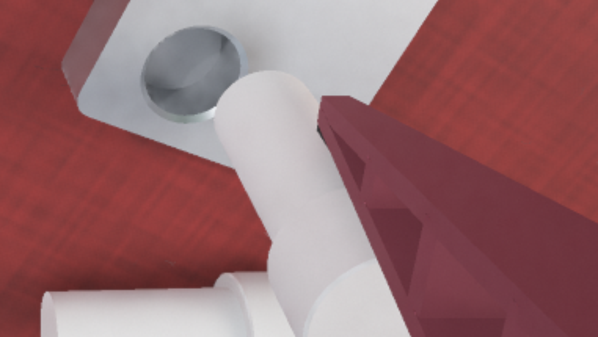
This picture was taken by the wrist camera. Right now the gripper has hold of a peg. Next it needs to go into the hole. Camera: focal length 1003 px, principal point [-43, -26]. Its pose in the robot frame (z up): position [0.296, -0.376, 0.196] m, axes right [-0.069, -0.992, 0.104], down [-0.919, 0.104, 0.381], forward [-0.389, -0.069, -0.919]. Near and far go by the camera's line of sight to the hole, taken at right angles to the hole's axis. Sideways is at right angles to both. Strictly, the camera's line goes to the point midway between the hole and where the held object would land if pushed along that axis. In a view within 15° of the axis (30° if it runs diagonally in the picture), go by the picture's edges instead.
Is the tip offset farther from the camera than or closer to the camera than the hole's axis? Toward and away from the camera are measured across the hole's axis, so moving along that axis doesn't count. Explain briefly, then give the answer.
Tip at [263, 114], hole at [194, 75]
Gap along the axis ≈ 11.2 mm
Pushed straight in, it lands at [243, 87]
Its miss has a component of 37.3 px farther from the camera
Scale that way ≈ 3.99 px/mm
Offset = 37.3 / 3.99 = 9.3 mm
=> farther
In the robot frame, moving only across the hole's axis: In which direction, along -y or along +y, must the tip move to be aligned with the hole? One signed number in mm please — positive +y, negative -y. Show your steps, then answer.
Move right ≈ -6.7 mm, along [0.53, -0.85, 0.00]
Move farther from the camera ≈ -9.4 mm, along [-0.85, -0.53, 0.00]
y: -6.7 × -0.85 + -9.4 × -0.53 = 10.7 mm
=> 10.7
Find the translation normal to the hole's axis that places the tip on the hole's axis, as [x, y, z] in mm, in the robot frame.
[4.3, 10.7, 0.0]
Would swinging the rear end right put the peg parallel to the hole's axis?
yes
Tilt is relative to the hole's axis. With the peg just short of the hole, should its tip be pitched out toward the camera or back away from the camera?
Out toward the camera
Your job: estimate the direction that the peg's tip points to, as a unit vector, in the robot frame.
[-0.01, -0.07, -1.00]
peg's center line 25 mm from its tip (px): [307, 185]
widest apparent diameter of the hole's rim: 100 px
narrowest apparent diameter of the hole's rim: 83 px
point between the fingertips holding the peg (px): [318, 196]
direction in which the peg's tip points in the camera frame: [-0.03, -0.38, 0.93]
